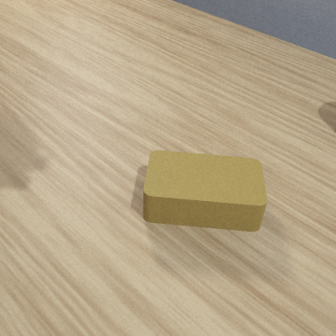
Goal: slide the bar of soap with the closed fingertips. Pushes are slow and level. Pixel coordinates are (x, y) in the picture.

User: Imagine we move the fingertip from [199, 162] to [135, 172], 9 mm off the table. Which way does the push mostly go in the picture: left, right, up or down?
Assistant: left

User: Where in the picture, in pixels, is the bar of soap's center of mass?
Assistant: [203, 189]

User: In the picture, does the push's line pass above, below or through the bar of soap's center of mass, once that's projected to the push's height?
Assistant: Above it

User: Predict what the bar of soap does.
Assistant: It slides, and turns counterclockwise by about 15° (seen from above).
